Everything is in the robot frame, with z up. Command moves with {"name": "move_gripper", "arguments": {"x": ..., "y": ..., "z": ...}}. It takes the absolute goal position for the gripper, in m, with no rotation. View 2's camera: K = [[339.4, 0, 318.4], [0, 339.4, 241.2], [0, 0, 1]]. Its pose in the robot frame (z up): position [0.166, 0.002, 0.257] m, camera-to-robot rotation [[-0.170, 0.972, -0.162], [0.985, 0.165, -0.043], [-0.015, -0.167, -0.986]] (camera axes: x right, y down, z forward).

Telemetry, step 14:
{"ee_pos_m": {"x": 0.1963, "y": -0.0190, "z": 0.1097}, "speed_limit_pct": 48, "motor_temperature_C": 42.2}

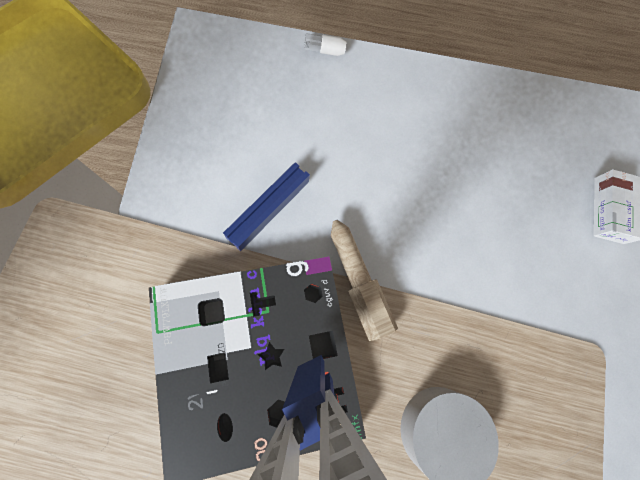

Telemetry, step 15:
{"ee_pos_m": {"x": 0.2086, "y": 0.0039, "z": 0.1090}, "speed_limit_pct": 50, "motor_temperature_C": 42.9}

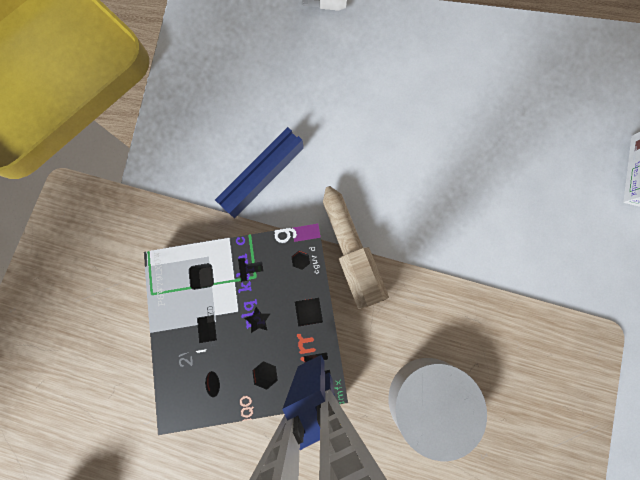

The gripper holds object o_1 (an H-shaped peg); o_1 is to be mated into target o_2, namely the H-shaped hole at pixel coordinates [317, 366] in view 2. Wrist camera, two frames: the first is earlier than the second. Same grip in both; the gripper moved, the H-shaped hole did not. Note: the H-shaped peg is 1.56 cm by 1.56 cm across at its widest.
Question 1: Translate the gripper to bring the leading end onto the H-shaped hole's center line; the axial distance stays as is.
{"name": "move_gripper", "arguments": {"x": 0.2089, "y": 0.0048, "z": 0.1090}}

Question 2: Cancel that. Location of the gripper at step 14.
{"x": 0.1963, "y": -0.0190, "z": 0.1097}

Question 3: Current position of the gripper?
{"x": 0.2086, "y": 0.0039, "z": 0.1090}
